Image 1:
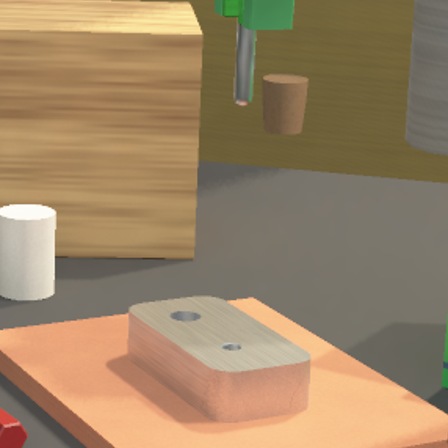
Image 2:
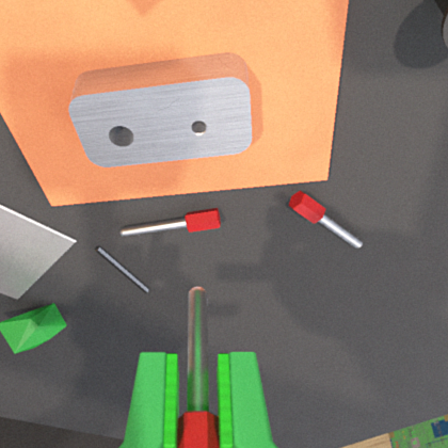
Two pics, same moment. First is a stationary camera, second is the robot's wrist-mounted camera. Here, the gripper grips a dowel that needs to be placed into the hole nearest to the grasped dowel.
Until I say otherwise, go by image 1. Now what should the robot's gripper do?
It's lined up and straight, so guide it straight in.
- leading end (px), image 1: (242, 105)
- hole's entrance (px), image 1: (231, 346)
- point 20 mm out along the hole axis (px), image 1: (234, 275)
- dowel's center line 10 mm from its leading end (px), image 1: (244, 66)
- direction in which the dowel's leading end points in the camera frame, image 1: [-0.05, 0.95, 0.31]
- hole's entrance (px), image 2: (198, 127)
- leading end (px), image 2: (197, 288)
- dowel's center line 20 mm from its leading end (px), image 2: (197, 358)
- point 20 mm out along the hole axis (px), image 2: (198, 168)
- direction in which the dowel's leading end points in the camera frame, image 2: [0.00, -0.81, 0.58]
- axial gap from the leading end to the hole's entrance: 66 mm
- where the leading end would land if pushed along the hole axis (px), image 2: (198, 127)
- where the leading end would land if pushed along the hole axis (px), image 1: (231, 346)
